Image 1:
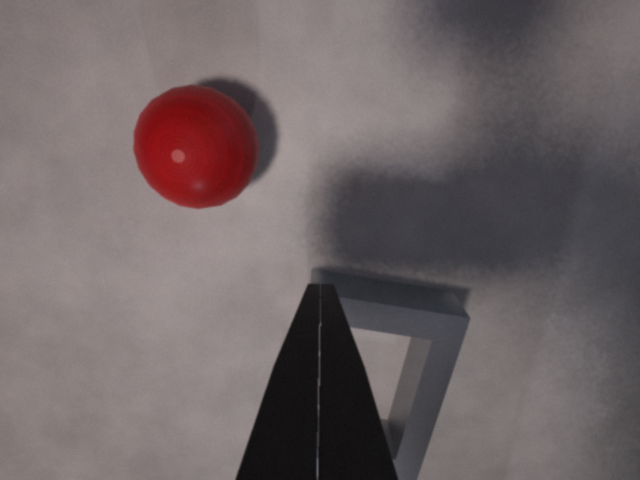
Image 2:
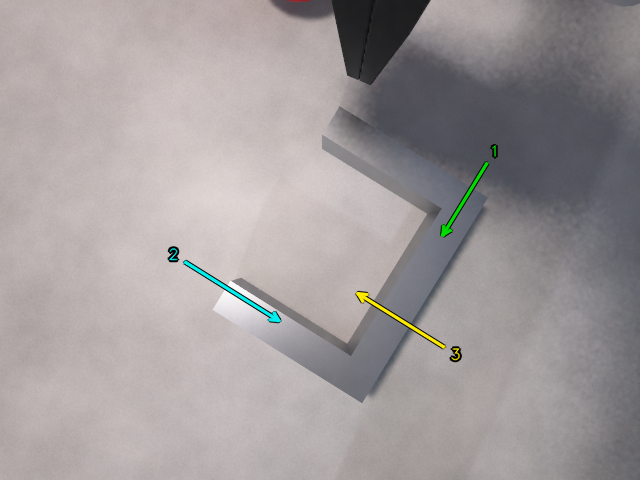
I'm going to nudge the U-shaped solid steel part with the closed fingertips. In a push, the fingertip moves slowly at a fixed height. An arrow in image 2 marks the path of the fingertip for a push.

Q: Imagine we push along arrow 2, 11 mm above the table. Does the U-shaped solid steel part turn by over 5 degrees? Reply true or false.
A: true
